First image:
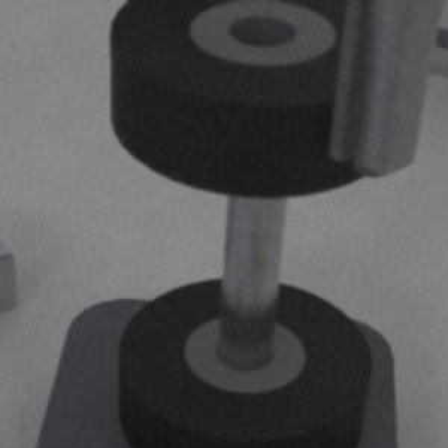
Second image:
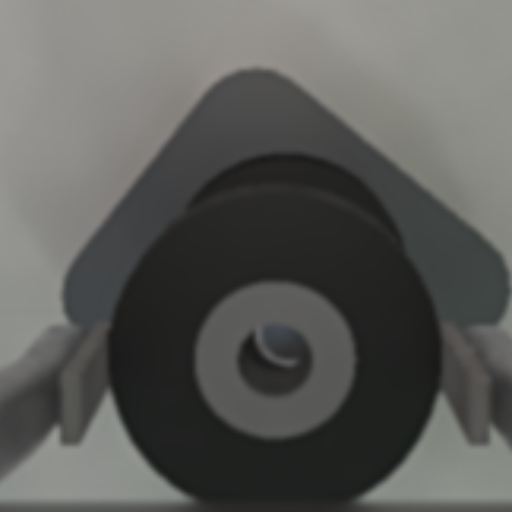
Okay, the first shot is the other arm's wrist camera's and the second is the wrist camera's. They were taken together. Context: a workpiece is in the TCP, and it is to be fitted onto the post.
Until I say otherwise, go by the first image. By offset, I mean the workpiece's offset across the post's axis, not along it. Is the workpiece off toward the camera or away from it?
away
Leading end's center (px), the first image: x=255, y=122
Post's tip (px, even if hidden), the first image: x=262, y=137
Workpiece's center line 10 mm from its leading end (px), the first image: x=261, y=52
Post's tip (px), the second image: x=288, y=333
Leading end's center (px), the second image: x=275, y=336
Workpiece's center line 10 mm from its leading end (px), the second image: x=275, y=354
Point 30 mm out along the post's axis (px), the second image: x=291, y=397
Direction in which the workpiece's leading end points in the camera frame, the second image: [-0.01, -0.17, 0.99]
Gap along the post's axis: 1 mm
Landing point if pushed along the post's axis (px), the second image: x=275, y=333
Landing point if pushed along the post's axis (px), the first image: x=255, y=132

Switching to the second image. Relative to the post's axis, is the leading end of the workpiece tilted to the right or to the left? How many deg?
0.0°
